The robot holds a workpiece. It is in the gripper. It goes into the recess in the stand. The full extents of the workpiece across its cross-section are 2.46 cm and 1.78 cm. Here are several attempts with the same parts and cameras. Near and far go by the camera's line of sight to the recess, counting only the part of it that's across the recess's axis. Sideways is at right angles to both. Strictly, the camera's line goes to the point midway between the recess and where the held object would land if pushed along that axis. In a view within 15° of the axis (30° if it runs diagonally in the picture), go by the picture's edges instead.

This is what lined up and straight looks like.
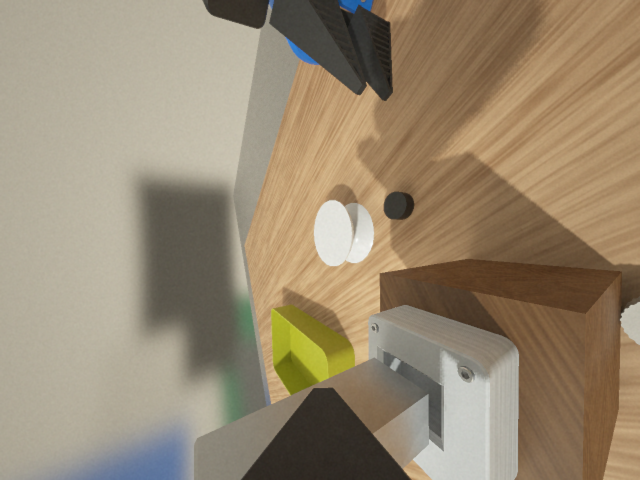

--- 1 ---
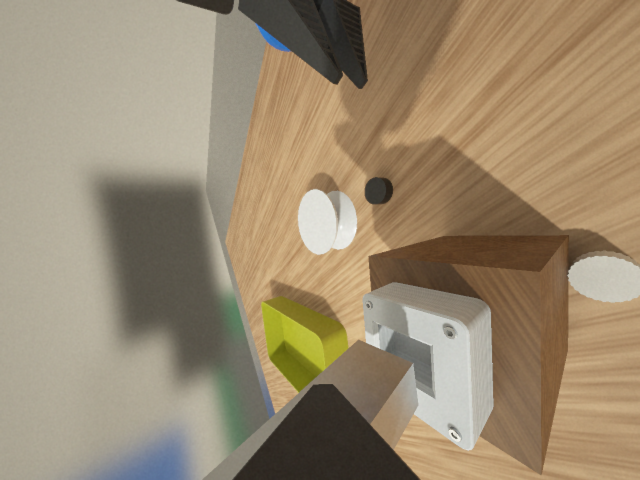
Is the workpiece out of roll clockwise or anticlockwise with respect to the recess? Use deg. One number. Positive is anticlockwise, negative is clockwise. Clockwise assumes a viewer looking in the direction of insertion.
0
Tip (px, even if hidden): (386, 368)
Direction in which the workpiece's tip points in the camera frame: [0.73, -0.23, 0.65]

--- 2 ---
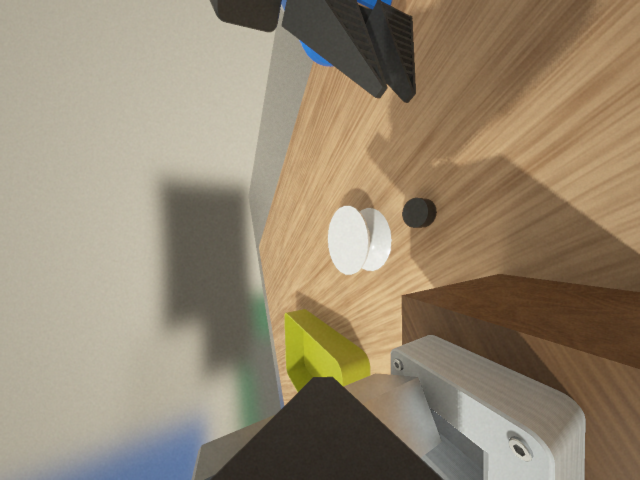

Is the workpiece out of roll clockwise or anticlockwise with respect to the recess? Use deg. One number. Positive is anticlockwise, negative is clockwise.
28

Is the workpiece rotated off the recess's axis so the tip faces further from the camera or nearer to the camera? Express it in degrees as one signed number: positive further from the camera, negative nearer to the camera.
-1
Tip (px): (404, 400)
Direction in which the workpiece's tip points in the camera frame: [0.89, -0.03, 0.45]

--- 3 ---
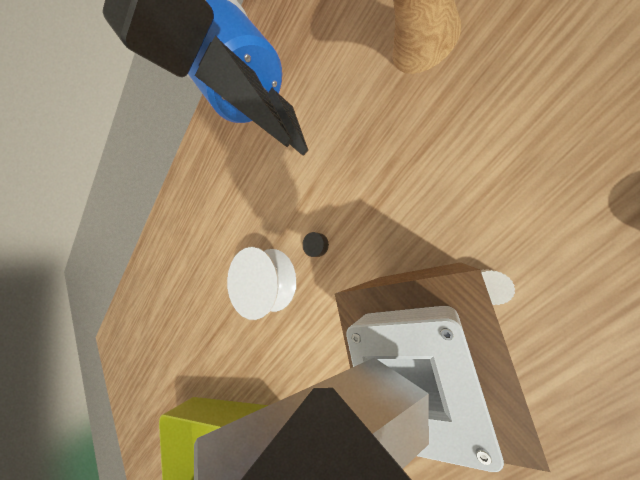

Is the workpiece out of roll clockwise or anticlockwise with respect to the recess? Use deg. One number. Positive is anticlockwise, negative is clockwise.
-17

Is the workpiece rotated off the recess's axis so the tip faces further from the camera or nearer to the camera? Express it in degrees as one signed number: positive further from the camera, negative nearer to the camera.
-13
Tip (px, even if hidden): (399, 394)
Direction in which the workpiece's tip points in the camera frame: [0.85, -0.03, 0.52]

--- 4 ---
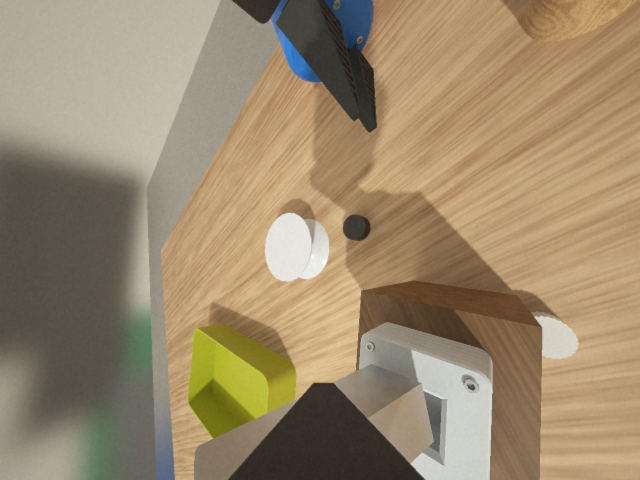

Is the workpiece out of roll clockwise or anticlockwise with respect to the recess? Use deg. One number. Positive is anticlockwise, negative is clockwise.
14

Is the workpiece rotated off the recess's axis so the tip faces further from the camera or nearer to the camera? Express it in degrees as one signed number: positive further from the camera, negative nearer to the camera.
-15
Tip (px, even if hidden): (399, 396)
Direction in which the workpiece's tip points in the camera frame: [0.85, -0.03, 0.52]

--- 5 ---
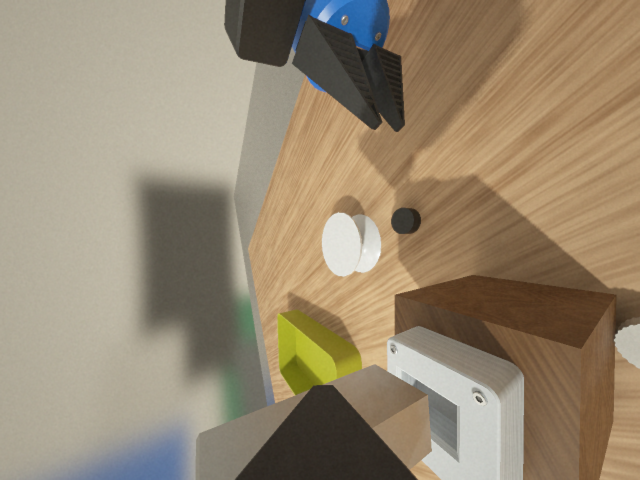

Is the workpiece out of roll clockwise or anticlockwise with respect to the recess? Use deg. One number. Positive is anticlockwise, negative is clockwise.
6
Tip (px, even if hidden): (400, 400)
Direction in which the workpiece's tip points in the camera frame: [0.86, 0.01, 0.50]
